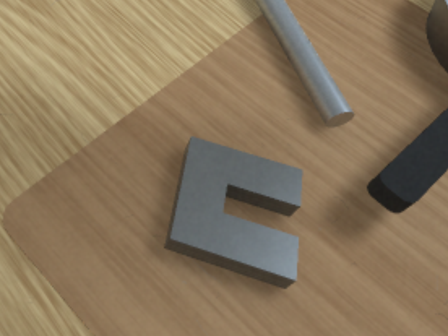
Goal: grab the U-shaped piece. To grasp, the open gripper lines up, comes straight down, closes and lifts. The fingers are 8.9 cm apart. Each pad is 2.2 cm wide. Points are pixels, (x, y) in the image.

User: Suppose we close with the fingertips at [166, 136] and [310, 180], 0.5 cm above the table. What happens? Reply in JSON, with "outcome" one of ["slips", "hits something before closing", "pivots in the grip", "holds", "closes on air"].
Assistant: {"outcome": "holds"}
